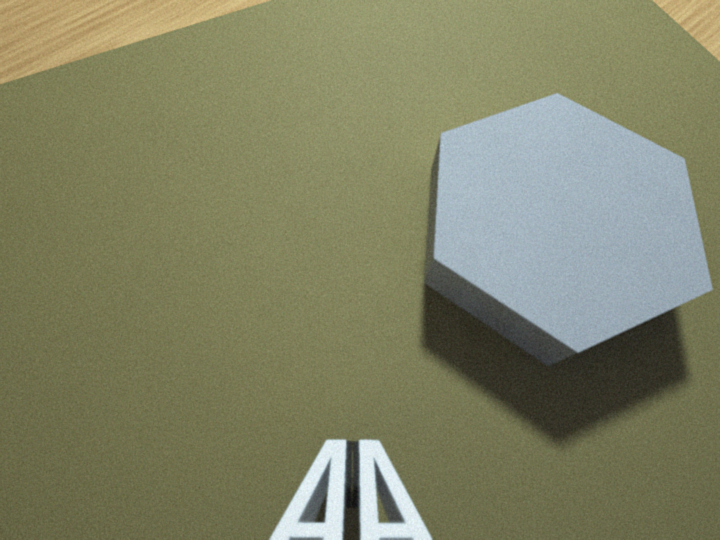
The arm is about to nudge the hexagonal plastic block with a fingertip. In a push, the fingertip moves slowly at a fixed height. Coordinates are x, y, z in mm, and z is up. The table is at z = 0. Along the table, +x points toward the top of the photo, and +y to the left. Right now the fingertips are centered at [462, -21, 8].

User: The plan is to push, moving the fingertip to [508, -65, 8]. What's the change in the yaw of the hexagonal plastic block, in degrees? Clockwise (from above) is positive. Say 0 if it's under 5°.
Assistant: 0
